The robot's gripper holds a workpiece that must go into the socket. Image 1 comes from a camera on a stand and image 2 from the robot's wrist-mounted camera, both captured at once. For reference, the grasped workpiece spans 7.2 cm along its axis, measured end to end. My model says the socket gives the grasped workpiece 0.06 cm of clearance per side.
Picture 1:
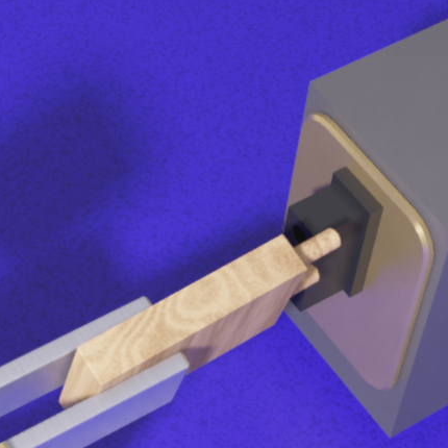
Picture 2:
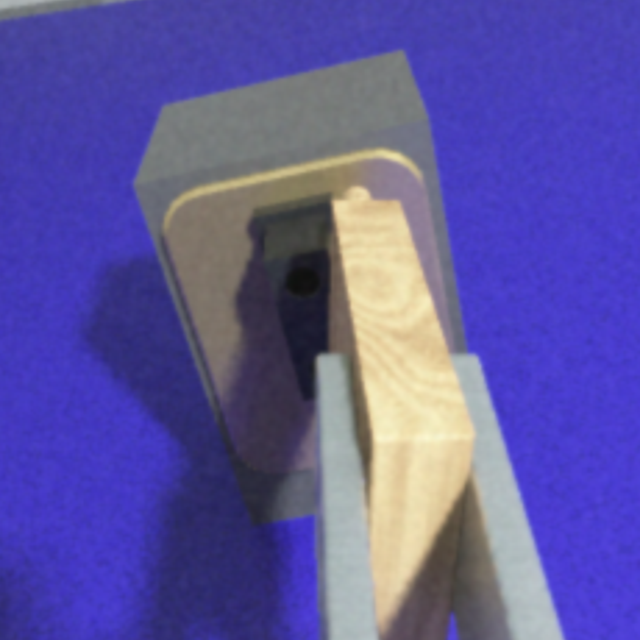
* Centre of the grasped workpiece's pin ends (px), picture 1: [324, 254]
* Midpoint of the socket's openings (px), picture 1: [294, 260]
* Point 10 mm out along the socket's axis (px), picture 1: [262, 276]
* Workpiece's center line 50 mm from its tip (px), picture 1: [159, 347]
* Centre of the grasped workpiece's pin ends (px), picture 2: [353, 251]
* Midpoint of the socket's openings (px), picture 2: [314, 328]
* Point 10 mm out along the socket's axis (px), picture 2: [315, 358]
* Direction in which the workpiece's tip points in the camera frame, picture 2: [-0.04, -0.52, 0.85]
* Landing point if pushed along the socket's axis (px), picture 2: [353, 250]
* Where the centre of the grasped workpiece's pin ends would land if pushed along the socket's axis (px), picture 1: [325, 254]

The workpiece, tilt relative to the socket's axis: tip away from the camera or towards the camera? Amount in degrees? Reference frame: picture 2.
Towards, 0.5°

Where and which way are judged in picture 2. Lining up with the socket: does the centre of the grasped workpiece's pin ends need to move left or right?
Left

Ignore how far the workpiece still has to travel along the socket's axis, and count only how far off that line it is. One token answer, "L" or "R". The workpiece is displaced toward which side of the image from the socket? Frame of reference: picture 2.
R

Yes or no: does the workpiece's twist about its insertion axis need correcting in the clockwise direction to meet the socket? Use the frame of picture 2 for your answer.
No

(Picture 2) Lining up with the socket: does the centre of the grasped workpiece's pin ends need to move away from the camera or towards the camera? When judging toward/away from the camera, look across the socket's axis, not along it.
Away

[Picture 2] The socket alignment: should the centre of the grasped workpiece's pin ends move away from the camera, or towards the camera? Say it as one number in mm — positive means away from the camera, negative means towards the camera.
16

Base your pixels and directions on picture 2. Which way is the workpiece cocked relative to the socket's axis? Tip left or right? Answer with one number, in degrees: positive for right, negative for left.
-2.1
